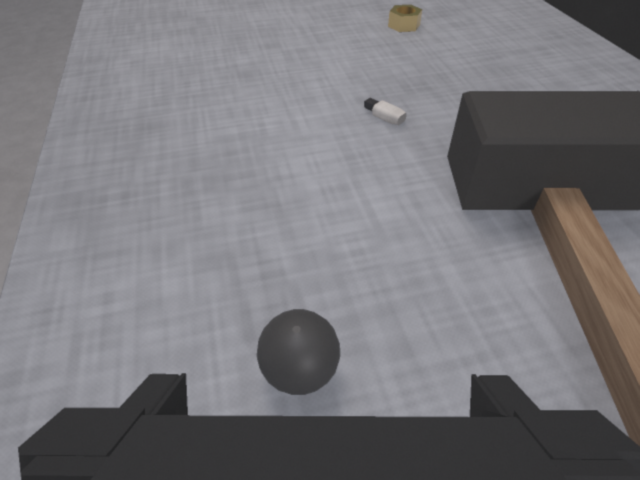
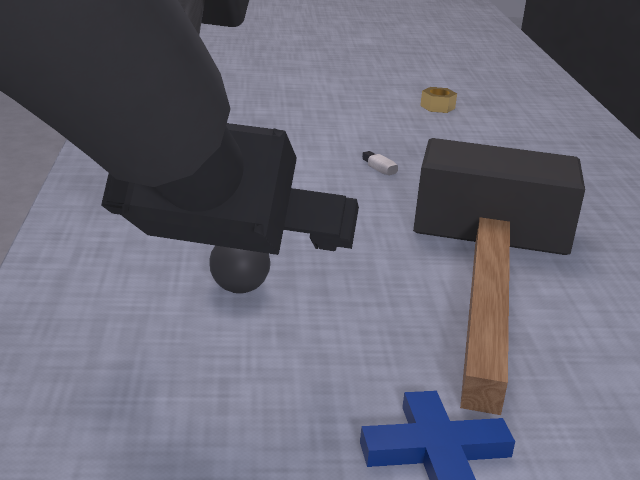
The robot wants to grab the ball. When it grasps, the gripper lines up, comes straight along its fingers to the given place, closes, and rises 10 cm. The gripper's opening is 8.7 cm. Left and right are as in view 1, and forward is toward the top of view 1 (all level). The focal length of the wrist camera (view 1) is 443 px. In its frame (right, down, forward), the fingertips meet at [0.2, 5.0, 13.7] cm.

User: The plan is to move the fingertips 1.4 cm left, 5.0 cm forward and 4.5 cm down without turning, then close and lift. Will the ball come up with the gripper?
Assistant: Yes
